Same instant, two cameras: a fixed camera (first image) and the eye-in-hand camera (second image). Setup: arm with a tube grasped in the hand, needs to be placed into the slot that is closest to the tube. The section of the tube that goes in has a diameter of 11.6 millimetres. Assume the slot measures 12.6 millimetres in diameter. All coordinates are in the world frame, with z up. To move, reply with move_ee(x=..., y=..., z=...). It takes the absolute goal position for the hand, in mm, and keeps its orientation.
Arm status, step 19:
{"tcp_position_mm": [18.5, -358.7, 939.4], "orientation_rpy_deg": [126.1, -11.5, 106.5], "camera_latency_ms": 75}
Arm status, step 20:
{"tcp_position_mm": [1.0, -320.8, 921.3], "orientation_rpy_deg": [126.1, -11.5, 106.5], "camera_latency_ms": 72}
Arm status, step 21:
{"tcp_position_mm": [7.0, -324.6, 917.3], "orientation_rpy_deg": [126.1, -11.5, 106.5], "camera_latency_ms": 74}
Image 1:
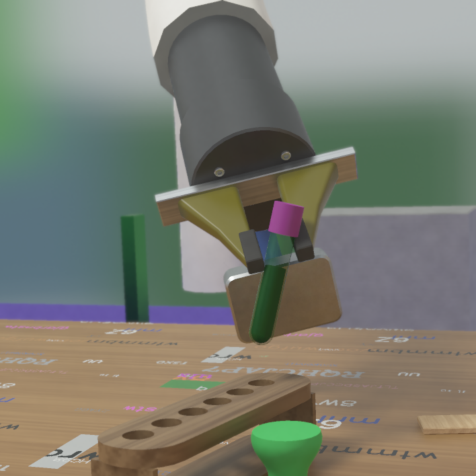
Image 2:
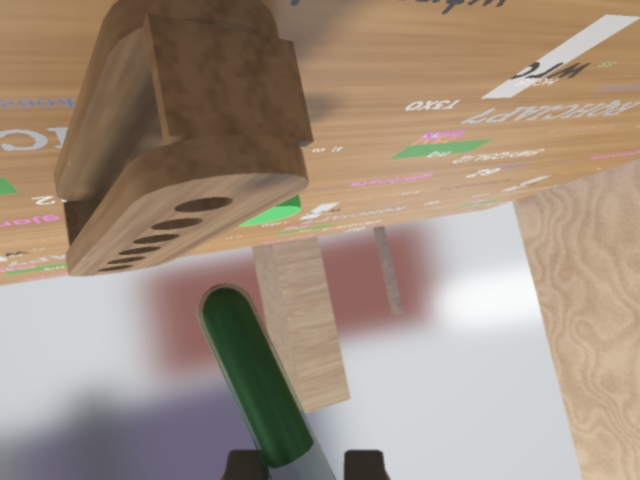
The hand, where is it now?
[7.0, -324.6, 917.3]
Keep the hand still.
move_ee(x=7.0, y=-324.6, z=917.3)
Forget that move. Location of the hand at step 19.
[18.5, -358.7, 939.4]
